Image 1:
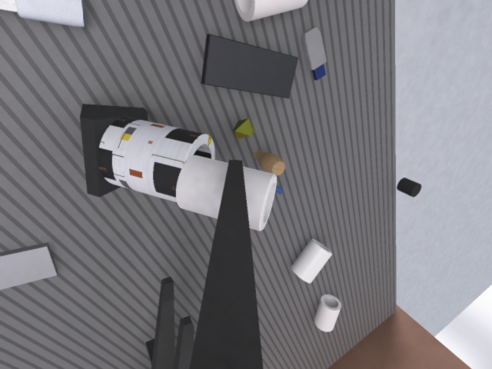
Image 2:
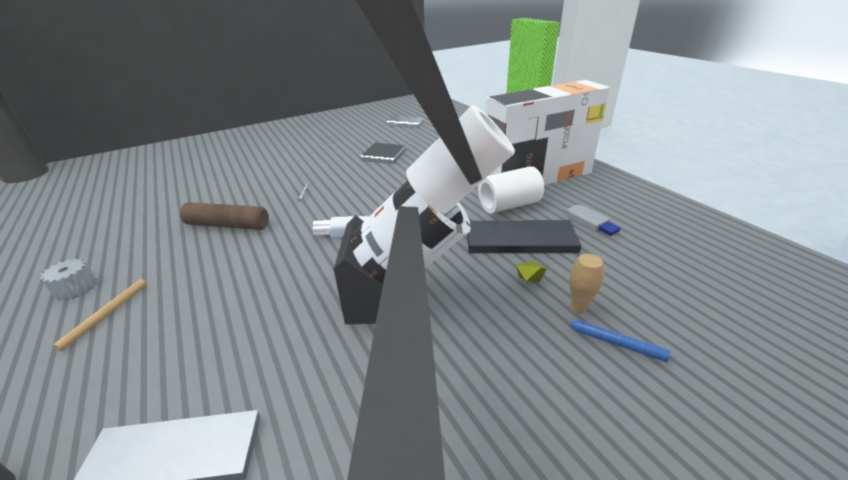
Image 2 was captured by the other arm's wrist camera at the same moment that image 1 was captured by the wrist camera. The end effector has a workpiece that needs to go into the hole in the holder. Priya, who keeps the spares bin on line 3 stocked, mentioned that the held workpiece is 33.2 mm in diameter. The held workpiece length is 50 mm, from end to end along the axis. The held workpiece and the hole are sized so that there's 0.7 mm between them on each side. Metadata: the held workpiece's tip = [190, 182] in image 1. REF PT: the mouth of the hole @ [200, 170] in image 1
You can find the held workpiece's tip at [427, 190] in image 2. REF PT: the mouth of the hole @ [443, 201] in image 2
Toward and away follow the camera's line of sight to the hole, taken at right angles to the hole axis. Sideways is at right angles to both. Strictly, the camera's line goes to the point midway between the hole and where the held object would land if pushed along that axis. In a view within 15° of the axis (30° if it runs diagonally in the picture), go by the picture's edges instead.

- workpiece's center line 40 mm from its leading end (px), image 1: [253, 198]
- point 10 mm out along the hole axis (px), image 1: [214, 174]
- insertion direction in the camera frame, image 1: [-0.94, -0.24, 0.22]
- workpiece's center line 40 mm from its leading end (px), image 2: [480, 141]
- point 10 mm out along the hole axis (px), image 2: [455, 190]
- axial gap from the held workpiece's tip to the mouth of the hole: 0.1 mm
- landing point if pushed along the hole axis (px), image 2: [427, 190]
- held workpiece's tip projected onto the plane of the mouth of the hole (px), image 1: [190, 182]
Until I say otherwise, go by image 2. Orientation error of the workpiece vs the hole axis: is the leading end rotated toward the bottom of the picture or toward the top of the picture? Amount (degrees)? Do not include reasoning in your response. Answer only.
0 deg
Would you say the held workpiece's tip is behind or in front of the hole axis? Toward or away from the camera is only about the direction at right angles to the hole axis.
in front
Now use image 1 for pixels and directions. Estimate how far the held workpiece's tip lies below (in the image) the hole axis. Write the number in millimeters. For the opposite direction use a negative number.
+8.5
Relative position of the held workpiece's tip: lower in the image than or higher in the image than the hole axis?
lower
